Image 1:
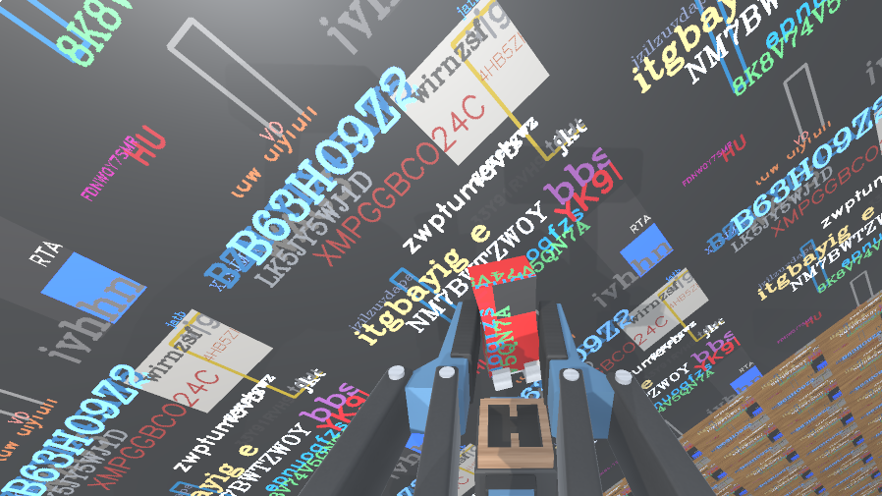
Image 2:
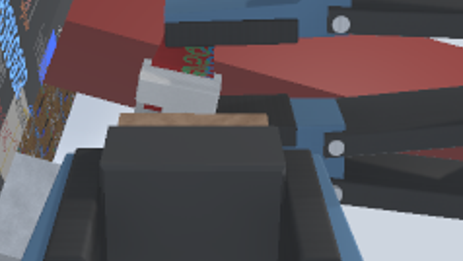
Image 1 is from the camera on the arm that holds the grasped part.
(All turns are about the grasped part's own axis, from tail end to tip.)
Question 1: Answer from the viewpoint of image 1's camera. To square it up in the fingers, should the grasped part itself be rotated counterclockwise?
No
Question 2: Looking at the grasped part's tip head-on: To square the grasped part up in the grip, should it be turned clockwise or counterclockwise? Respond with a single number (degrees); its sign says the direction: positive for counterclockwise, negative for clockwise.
13
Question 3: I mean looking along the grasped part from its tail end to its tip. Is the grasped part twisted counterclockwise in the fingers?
Yes
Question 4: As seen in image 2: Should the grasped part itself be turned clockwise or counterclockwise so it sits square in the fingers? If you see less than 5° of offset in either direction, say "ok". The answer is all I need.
Counterclockwise
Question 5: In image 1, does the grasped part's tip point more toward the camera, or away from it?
Away
